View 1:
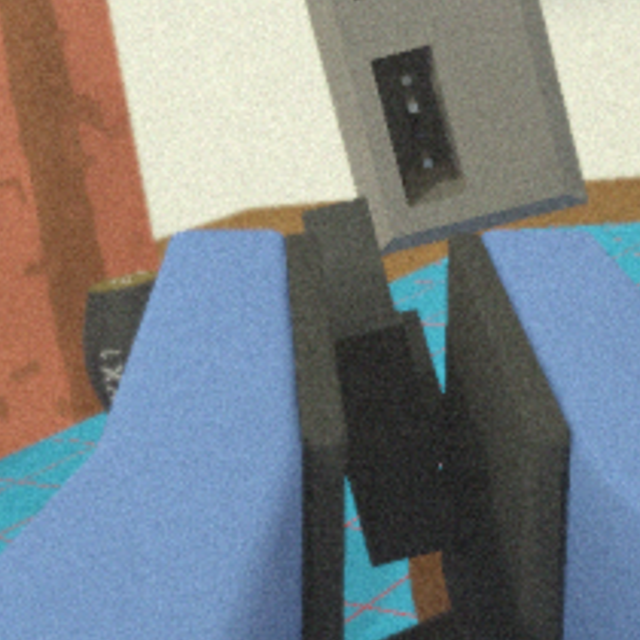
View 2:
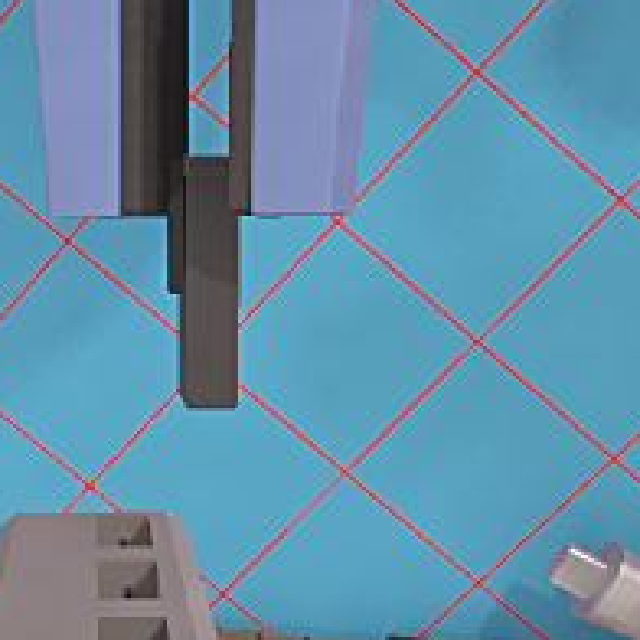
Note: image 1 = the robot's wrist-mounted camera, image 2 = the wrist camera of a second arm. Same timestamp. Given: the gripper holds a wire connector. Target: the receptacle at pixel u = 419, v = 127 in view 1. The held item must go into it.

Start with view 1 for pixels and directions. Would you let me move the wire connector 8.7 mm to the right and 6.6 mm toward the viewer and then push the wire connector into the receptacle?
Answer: Yes. It's already straight, so go ahead.
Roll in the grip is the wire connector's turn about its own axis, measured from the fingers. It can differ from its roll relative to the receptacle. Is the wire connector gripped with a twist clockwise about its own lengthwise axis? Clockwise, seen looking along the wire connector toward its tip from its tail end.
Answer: no
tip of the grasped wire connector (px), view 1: (354, 281)
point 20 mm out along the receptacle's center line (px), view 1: (456, 205)
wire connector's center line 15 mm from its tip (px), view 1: (373, 375)
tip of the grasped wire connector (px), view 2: (206, 402)
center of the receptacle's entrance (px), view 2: (123, 530)
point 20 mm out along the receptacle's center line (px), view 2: (123, 322)
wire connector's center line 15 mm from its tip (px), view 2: (207, 249)
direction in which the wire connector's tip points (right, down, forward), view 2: [0.01, 0.99, 0.11]
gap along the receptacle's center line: 11.4 mm
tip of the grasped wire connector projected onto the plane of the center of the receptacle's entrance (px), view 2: (206, 515)
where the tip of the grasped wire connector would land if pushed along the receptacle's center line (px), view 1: (343, 229)
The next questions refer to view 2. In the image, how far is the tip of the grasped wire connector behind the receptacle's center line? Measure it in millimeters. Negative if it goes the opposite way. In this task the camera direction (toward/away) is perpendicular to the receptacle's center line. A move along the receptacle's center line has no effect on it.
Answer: 7.4
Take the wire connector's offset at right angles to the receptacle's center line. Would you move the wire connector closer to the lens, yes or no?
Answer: Yes
